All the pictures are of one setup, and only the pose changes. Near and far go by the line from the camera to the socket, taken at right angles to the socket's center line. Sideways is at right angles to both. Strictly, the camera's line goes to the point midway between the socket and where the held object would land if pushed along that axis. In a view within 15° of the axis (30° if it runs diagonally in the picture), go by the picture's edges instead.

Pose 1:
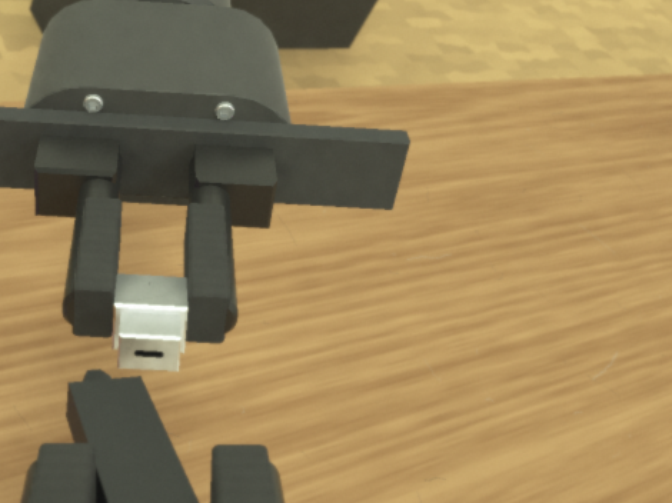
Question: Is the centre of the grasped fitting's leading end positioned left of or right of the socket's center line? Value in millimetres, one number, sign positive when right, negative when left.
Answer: -10.5
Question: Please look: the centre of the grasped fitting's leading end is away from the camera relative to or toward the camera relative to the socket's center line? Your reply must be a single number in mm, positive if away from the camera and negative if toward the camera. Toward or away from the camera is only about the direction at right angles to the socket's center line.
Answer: 1.5
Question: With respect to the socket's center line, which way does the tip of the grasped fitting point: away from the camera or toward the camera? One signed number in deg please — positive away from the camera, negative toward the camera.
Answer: -1
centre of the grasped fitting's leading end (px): (93, 370)
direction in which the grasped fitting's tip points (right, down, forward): [-0.28, -0.32, 0.90]

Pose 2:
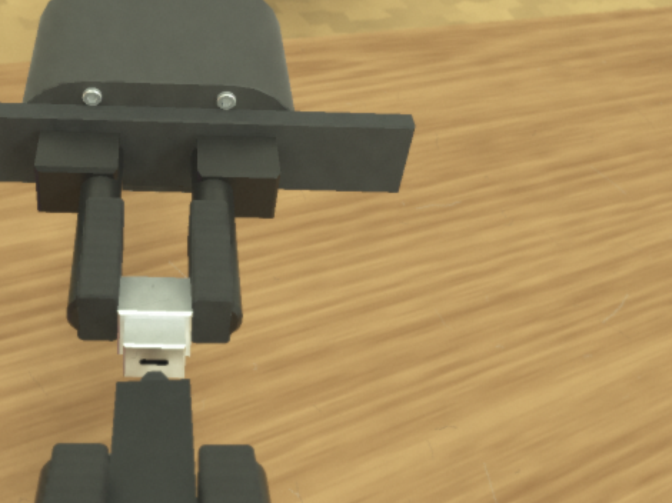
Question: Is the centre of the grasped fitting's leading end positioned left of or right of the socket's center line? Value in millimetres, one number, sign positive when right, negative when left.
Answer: 0.1
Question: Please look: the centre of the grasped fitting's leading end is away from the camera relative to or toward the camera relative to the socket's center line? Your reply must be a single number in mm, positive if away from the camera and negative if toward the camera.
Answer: 0.0
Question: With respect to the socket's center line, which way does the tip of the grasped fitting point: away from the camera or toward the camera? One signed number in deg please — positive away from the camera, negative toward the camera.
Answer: 4
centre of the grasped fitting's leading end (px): (154, 372)
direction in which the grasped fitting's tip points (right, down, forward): [0.00, -0.30, 0.95]

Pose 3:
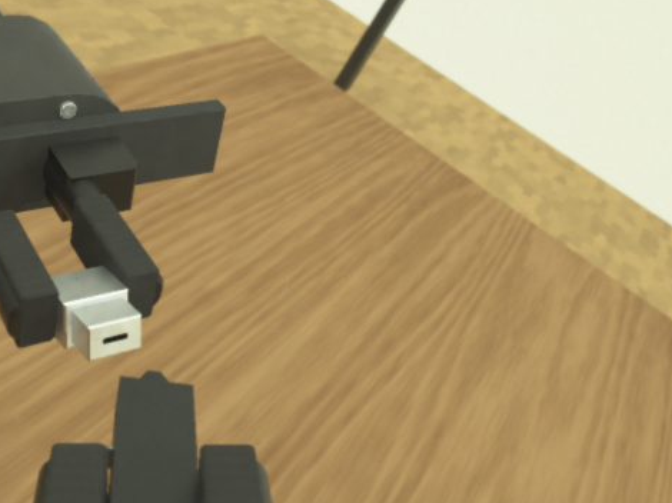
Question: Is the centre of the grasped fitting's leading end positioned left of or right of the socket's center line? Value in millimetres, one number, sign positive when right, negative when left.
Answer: 0.9
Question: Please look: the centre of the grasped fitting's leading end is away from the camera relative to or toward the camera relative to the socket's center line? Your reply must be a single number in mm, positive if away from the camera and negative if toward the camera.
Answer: 0.9
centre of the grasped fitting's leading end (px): (154, 372)
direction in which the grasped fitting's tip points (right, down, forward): [0.00, -0.30, 0.95]
